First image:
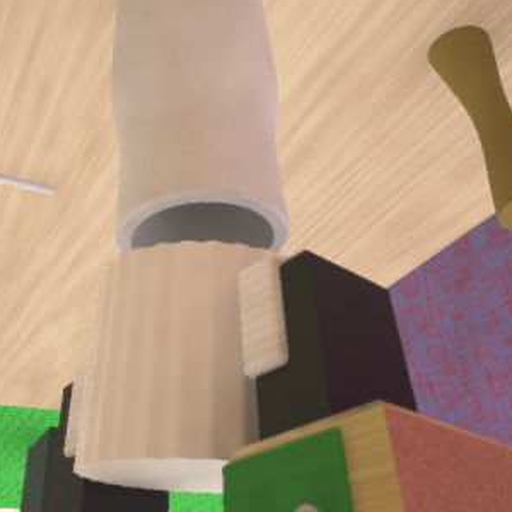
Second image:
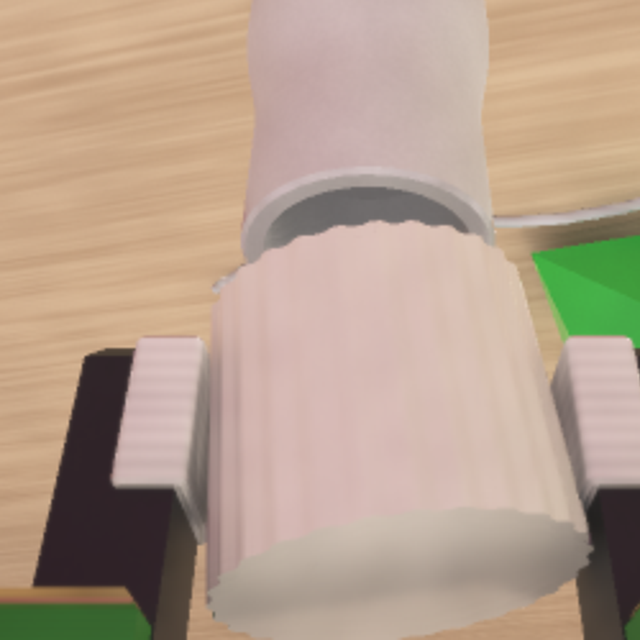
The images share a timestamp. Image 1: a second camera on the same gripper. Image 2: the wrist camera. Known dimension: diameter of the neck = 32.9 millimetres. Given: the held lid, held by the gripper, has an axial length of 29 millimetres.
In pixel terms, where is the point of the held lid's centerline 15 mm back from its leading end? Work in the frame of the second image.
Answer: (383, 437)

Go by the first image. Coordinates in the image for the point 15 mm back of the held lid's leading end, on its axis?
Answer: (204, 376)

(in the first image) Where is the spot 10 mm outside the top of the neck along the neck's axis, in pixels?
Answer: (205, 292)

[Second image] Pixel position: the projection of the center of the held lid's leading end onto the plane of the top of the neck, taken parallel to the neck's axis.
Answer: (368, 251)

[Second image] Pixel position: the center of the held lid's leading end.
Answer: (368, 314)

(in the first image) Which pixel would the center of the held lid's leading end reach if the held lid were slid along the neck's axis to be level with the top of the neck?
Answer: (203, 242)

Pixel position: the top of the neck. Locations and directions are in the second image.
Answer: (368, 251)

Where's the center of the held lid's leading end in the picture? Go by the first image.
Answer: (206, 286)

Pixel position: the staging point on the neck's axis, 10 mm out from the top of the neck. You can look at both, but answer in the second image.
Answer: (368, 322)

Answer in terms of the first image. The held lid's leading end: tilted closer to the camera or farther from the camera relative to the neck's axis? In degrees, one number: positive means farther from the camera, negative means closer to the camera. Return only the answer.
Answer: -5

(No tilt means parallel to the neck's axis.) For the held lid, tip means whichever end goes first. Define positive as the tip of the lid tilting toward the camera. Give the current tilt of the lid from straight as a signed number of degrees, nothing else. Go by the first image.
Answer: 5

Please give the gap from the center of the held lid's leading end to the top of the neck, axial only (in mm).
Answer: 9.0

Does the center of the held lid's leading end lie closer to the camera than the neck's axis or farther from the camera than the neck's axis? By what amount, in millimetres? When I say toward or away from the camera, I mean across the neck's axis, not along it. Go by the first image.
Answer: 0.1 mm farther

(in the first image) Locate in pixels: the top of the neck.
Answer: (202, 242)

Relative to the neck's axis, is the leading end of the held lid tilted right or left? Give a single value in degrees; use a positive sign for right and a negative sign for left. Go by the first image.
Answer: 5

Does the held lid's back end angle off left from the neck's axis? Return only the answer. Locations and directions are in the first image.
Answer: yes
